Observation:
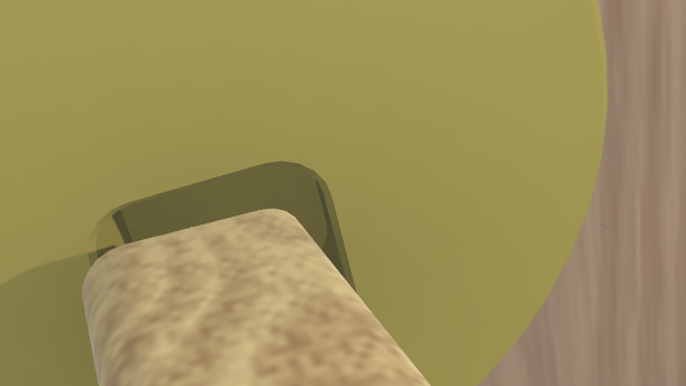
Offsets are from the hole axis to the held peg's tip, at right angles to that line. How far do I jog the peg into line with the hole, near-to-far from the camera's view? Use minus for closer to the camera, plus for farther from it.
-3.2 mm
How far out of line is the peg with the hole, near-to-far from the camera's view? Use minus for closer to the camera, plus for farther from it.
+3.2 mm
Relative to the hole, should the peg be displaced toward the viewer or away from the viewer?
Toward the viewer
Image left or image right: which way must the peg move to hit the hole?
Image right
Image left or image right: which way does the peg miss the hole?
Image left
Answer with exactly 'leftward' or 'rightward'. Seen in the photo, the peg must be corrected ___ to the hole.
rightward
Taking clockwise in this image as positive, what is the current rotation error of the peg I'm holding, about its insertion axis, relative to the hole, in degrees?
+10°
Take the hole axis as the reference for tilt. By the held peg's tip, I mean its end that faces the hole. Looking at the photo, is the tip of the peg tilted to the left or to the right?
To the left.
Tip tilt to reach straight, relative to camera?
4° toward the camera.
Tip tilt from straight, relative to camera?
4° away from the camera.
